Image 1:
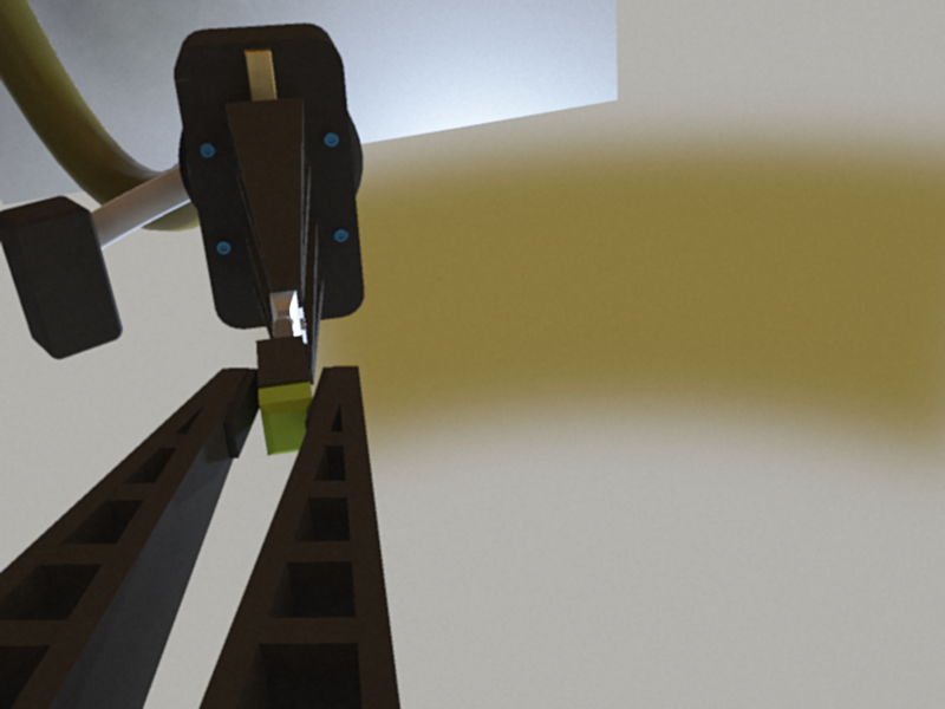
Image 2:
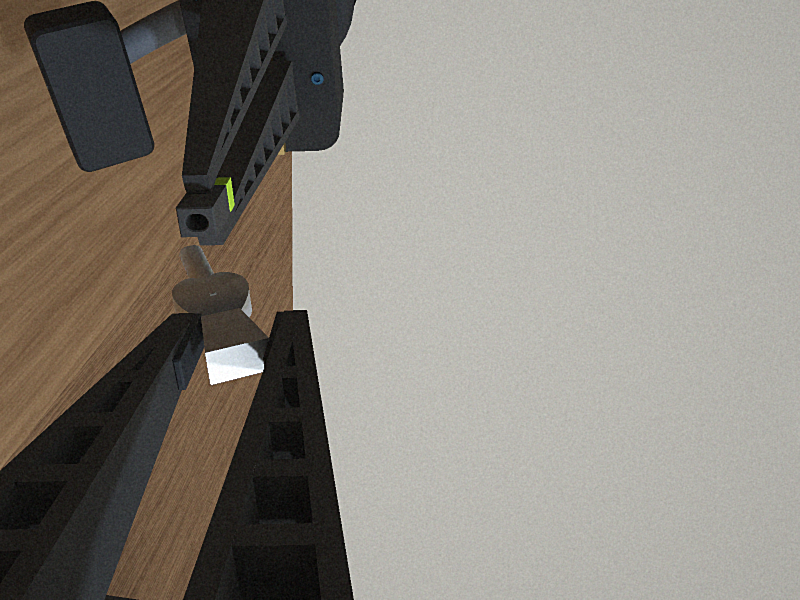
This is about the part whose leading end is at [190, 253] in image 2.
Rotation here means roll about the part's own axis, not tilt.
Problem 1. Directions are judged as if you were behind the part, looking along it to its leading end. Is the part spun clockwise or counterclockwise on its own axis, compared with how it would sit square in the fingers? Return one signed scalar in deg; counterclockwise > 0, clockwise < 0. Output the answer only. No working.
0
